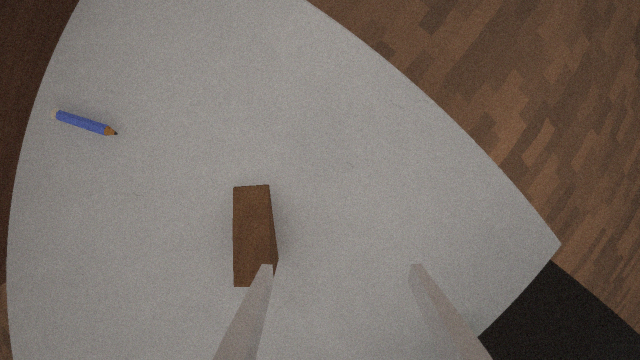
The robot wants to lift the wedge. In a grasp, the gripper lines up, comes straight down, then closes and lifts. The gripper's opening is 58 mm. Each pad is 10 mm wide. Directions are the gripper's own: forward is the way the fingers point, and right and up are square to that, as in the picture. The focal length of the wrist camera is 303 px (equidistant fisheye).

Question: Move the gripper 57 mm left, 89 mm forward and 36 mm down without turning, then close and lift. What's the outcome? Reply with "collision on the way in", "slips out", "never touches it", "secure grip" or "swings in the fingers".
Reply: secure grip
